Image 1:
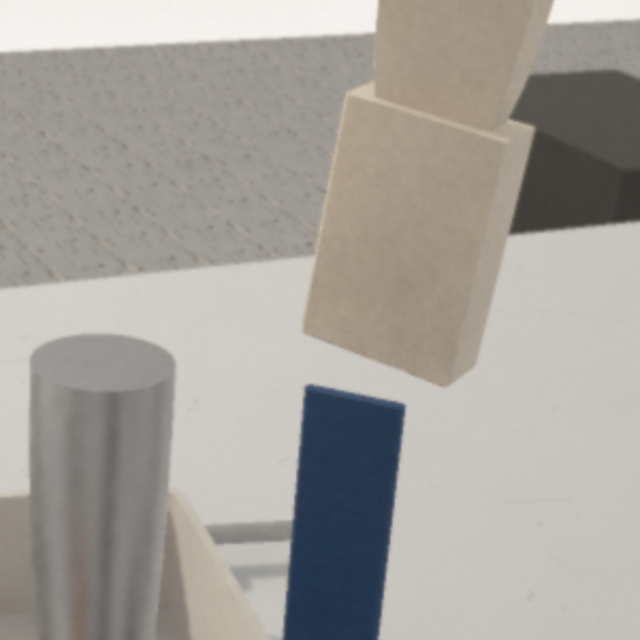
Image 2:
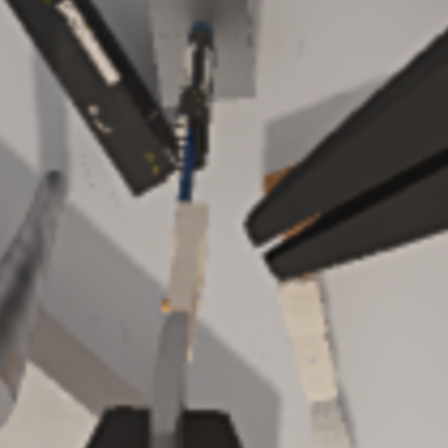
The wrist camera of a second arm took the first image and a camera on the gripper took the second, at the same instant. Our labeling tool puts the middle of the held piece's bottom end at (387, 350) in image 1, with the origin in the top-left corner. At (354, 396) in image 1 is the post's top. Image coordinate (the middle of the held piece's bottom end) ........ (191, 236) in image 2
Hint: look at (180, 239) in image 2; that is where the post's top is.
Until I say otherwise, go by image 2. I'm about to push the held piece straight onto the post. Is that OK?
No. Swing the held piece's rear end 6° to the far side, pivoting on its leading end. Twist it 10° counterclockwise, as seen from its rear end. Move the held piece 0.22 cm left and 0.37 cm to the far side. Then guide it straight on.
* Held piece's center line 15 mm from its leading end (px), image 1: (423, 185)
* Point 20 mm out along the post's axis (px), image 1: (376, 180)
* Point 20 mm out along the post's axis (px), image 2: (175, 283)
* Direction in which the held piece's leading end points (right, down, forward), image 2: [0.00, -0.26, 0.97]
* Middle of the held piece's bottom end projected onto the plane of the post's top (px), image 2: (192, 224)
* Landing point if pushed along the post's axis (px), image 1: (379, 415)
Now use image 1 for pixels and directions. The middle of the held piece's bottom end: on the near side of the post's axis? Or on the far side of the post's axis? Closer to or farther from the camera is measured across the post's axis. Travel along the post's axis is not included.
Near side
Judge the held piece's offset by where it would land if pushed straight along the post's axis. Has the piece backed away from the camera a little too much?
No
